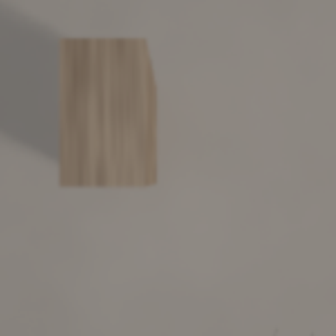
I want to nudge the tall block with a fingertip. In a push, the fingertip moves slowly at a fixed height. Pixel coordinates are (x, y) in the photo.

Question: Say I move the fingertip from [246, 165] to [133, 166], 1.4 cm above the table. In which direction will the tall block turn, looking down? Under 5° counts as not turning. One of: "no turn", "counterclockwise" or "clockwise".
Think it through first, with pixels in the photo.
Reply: In the photo, it goes mostly left.
The center of mass is at [118, 126]. Projected to the push's height, it's at [125, 132].
The push's line passes below the center of mass.
Pushing left, below the center of mass, turns it clockwise.
Answer: clockwise
